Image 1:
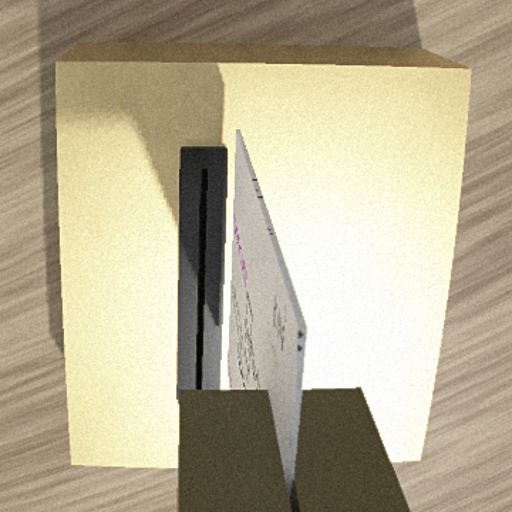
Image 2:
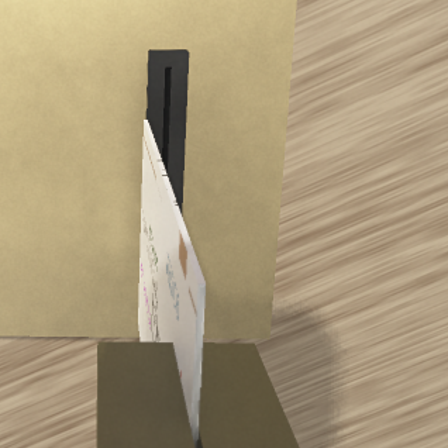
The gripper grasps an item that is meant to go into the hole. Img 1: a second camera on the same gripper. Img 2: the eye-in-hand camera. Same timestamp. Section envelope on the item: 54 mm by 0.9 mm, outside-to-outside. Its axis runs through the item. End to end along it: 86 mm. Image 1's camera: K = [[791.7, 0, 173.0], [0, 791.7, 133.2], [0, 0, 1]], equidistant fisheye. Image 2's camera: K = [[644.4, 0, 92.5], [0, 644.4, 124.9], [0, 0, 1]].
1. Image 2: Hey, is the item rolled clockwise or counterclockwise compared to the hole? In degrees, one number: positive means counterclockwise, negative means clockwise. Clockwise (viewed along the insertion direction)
0
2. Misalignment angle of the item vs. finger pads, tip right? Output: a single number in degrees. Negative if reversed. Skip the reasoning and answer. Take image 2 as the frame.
0
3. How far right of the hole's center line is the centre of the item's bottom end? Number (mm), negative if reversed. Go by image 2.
-9.0
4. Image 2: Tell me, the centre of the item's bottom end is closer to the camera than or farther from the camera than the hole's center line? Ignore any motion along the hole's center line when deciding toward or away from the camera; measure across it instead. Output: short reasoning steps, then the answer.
Image 2: tip at (142,224), hole at (164,170)
Image 1: tip at (233,256), hole at (201,285)
Let g be the gap along the axis, d the offset away from image 2's camera, and s the offset to the right in image 2
s ≈ -9.0 mm
In image 2 it looks 11.0 mm out along the axis: 0.31 g + 0.95 d + 0.08 s = 11.0
In image 1 it looks -5.7 mm out along the axis: 0.41 g - 0.9 d + 0.17 s = -5.7
Solving: g = 9.9 mm, d = 9.1 mm
Answer: Farther
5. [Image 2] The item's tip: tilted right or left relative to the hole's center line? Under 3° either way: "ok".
ok
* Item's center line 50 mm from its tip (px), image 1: (255,379)
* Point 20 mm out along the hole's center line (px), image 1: (204,326)
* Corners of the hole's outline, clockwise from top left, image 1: (200,171), (207,171), (202,387), (195,387)
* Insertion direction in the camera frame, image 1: [0.01, -0.23, 0.97]
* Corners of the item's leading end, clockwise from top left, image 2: (143,125), (147,125), (141,316), (138,316)
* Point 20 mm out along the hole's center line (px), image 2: (173,195)
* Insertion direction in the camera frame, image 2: [0.01, -0.23, 0.97]
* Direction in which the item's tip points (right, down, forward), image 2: [0.01, -0.23, 0.97]
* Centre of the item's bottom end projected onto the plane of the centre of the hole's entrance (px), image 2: (139,210)
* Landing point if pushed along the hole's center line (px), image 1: (230,239)
